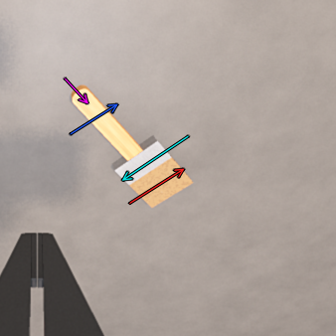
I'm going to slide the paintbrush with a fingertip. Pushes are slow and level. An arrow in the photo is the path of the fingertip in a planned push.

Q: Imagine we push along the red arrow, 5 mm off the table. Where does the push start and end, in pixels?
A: From (129, 203) to (183, 169)

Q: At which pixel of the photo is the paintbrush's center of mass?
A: (136, 156)

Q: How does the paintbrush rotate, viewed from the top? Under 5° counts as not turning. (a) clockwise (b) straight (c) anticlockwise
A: c
